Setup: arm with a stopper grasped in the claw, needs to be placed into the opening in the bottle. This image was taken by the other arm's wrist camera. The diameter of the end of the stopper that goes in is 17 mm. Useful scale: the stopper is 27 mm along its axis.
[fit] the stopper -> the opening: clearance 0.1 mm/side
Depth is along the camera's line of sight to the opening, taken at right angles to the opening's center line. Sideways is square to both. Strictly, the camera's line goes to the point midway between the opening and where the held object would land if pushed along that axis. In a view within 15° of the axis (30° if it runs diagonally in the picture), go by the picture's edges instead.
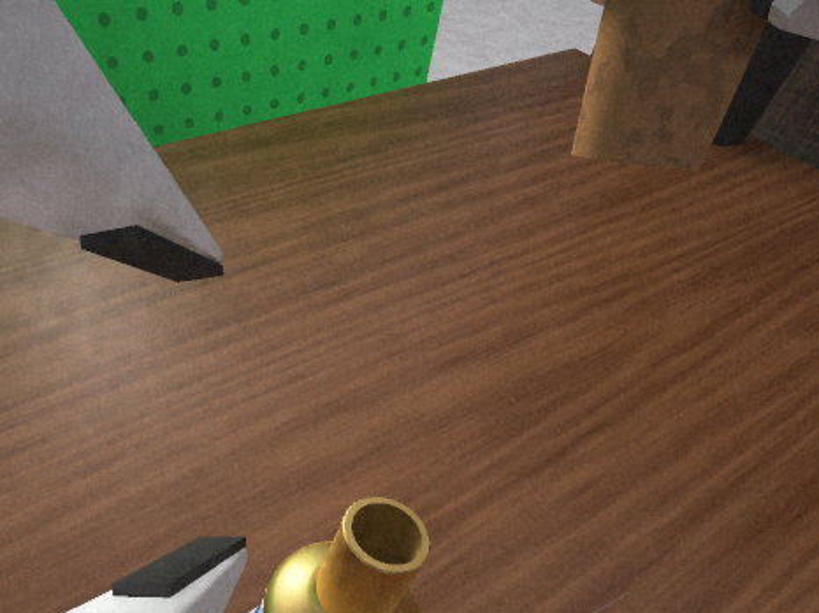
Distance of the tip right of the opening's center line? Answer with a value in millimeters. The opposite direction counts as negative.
+4.8

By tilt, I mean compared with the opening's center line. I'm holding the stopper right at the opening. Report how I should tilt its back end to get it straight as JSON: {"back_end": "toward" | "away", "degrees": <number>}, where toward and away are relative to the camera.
{"back_end": "toward", "degrees": 10}

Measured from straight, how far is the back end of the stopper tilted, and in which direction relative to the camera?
10°, away from the camera

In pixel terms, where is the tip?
[633, 161]

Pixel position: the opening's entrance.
[387, 532]

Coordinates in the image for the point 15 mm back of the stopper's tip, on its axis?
[679, 22]

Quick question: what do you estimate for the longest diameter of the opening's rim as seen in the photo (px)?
75 px

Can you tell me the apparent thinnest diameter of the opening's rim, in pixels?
56 px

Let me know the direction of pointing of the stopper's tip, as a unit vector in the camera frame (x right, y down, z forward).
[-0.09, 0.87, 0.49]

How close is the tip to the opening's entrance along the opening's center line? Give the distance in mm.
88.1 mm

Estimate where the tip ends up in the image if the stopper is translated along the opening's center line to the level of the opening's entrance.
[406, 541]

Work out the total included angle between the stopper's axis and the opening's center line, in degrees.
17°
